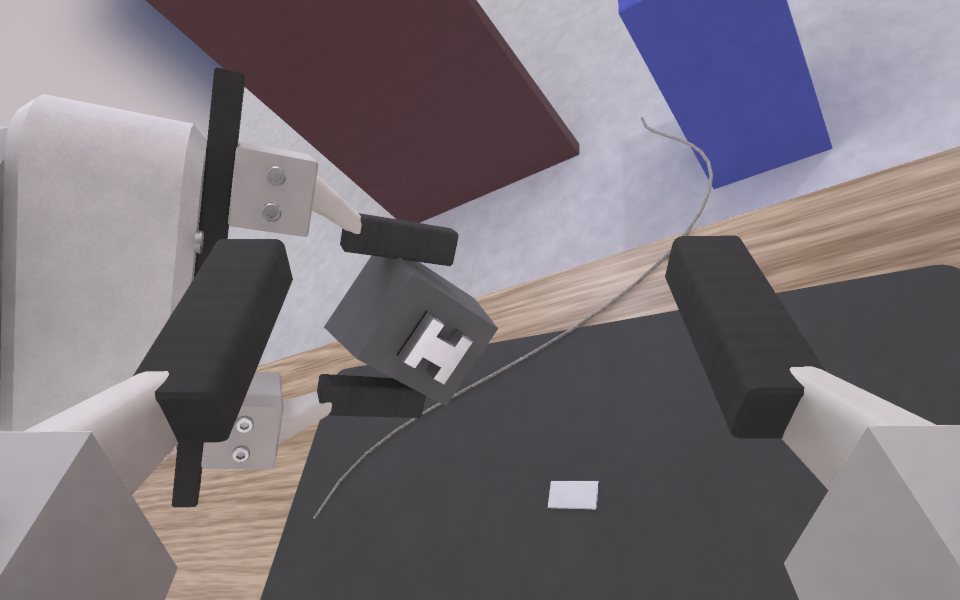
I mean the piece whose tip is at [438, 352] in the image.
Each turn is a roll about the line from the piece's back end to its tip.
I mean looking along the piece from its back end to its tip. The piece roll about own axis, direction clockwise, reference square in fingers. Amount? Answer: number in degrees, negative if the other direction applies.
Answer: -25

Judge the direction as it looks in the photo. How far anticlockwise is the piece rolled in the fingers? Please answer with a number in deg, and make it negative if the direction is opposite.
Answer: -25

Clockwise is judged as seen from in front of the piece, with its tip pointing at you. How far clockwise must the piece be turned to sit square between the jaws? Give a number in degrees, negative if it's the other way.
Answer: -25

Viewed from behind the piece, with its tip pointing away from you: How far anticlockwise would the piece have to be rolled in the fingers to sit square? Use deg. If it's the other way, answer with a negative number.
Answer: -25
